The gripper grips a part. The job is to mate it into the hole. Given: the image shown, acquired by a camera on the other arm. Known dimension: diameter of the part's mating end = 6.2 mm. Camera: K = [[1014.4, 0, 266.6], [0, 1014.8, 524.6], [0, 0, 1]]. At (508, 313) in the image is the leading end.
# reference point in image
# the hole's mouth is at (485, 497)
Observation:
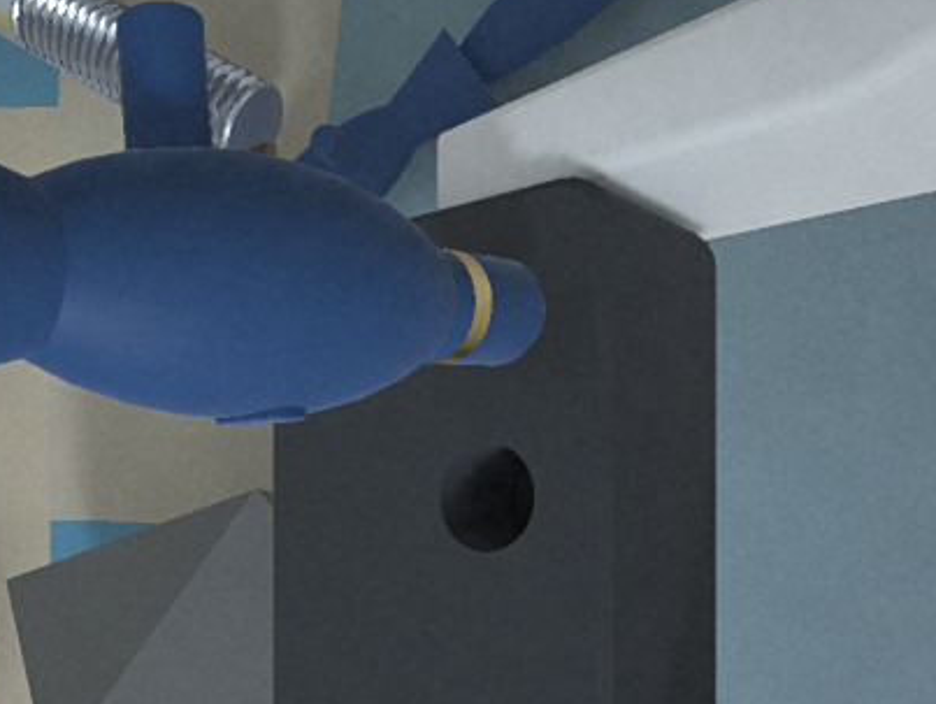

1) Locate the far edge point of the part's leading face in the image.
(475, 311)

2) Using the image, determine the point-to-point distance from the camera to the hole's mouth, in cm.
6.6 cm

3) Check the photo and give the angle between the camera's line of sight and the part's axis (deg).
34.7 degrees

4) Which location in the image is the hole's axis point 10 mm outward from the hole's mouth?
(387, 494)

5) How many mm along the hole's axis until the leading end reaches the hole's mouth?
2.6 mm

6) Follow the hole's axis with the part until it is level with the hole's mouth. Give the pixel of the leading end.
(531, 319)

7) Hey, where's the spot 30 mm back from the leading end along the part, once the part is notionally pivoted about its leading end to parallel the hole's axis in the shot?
(89, 198)

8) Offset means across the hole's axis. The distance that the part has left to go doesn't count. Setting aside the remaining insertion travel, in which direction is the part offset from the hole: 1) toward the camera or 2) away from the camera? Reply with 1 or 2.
1

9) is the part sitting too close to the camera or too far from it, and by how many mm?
too close to the camera, 1.0 mm

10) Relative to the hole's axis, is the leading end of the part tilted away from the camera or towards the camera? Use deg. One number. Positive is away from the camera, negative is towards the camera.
-1.8

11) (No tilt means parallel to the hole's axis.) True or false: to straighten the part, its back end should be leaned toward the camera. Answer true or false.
true

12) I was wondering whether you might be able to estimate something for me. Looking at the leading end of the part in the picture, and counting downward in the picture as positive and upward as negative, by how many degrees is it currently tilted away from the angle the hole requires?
-5.5°

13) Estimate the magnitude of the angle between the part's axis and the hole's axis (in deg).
5.8 degrees
